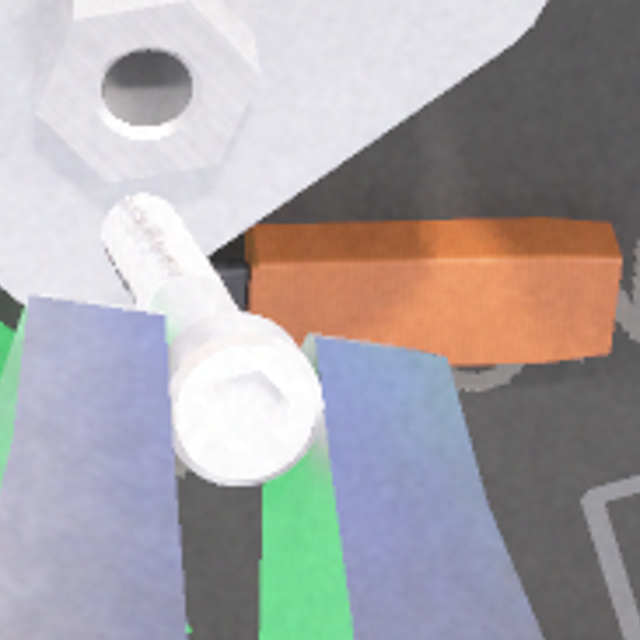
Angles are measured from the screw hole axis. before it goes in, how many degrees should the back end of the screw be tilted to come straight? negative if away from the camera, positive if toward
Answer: -21°

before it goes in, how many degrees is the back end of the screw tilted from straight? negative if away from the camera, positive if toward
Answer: +21°

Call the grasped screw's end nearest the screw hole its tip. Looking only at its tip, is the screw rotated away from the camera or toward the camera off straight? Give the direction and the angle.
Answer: Away from the camera, 21°

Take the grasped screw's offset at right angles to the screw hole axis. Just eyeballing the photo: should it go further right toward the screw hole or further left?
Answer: It should go further right.

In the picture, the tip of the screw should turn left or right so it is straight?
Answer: right

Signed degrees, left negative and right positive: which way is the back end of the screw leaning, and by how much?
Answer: +7°

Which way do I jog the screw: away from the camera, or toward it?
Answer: toward

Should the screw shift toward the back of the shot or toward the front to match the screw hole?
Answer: Toward the front

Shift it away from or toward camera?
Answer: Toward
